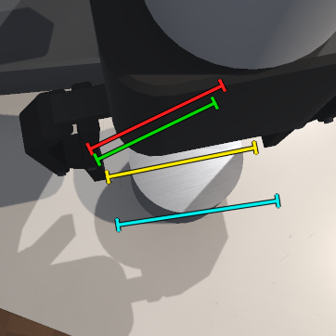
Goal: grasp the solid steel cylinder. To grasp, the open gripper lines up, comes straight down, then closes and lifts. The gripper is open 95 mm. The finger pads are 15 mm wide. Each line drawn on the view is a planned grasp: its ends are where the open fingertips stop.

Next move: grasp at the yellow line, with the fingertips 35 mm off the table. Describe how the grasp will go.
It's held firmly, and lifts cleanly.
